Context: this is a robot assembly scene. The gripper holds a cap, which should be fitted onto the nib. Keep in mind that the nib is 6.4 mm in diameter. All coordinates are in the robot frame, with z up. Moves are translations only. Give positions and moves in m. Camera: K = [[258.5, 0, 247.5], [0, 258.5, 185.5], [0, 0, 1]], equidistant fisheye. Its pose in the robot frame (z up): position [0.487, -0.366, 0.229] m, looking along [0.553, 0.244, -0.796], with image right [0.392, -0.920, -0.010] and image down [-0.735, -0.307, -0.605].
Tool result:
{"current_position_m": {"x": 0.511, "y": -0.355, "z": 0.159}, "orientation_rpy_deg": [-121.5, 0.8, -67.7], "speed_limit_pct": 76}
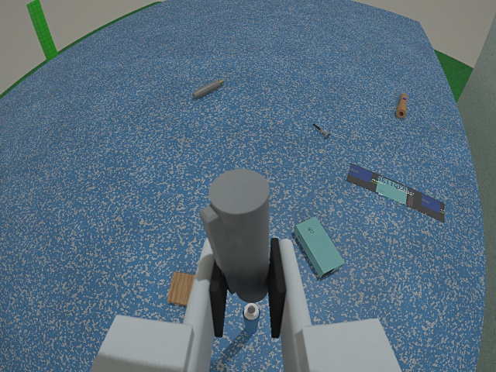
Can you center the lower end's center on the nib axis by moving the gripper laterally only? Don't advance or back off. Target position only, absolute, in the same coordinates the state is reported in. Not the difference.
{"x": 0.509, "y": -0.356, "z": 0.159}
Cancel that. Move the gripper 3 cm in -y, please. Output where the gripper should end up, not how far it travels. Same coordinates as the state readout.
{"x": 0.511, "y": -0.385, "z": 0.159}
